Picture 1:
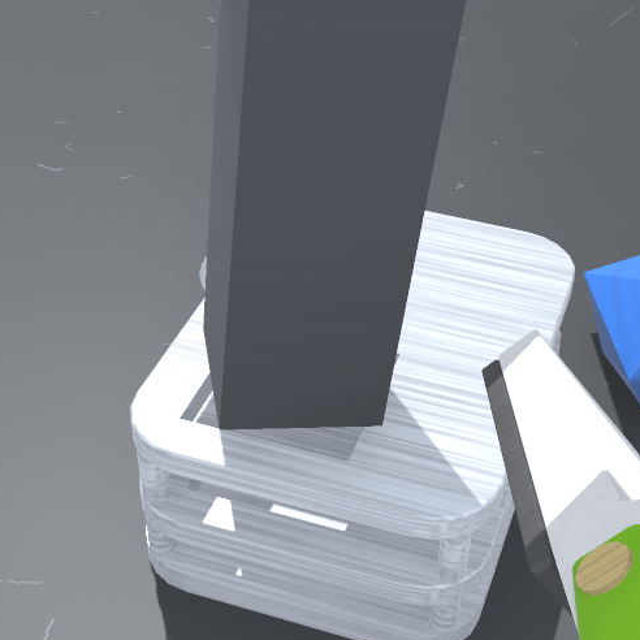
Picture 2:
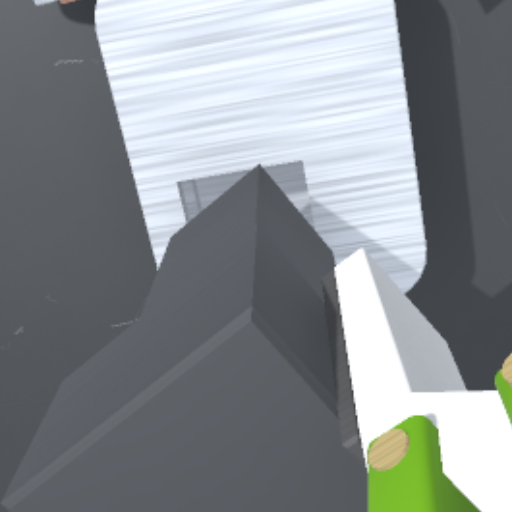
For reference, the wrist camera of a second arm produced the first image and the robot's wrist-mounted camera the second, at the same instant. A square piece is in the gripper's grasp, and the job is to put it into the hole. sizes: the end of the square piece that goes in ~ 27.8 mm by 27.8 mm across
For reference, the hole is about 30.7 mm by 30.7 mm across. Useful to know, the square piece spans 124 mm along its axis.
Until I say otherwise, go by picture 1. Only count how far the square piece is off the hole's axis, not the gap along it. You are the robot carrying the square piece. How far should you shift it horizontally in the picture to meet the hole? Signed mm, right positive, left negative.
+1 mm

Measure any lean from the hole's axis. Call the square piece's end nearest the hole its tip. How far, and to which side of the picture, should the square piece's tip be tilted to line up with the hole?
6° to the right

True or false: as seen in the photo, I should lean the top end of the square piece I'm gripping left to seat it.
True

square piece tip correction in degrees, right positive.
6

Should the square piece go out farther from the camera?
Yes

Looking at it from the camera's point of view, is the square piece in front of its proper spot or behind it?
front

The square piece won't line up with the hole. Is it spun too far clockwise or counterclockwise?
It's spun 29° too far counterclockwise.

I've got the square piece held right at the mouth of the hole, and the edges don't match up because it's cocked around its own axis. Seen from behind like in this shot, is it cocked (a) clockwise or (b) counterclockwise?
b

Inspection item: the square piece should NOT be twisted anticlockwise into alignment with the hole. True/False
True
